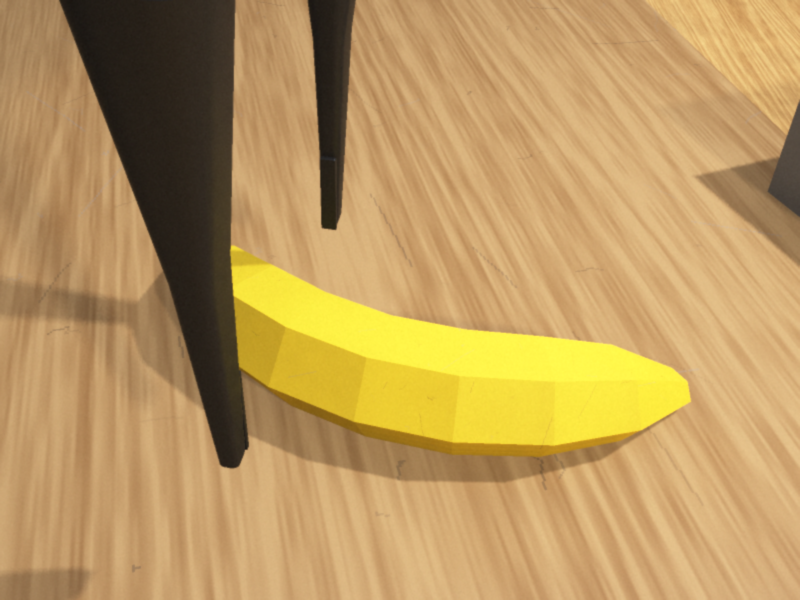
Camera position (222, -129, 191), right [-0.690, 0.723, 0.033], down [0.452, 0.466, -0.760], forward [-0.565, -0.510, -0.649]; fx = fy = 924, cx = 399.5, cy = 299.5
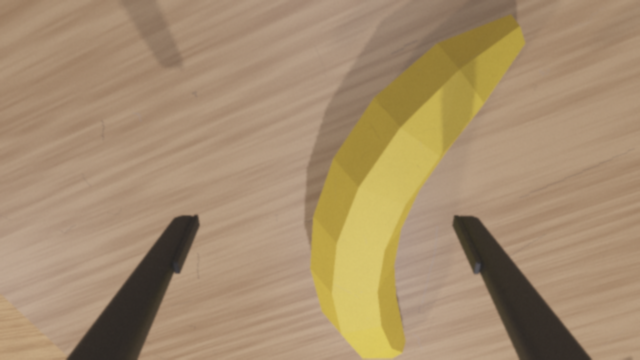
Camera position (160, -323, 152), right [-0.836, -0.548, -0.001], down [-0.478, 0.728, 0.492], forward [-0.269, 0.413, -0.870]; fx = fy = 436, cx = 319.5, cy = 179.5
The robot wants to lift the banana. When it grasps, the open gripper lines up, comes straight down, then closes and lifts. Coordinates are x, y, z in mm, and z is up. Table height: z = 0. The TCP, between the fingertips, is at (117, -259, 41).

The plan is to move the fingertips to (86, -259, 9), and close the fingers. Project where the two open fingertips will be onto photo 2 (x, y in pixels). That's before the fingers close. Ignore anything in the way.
(290, 209) and (489, 210)

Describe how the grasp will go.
It's held firmly, and lifts cleanly.

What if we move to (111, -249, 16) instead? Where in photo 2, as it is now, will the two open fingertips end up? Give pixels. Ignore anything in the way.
(218, 208) and (428, 208)

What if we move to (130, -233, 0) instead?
(166, 191) and (358, 191)
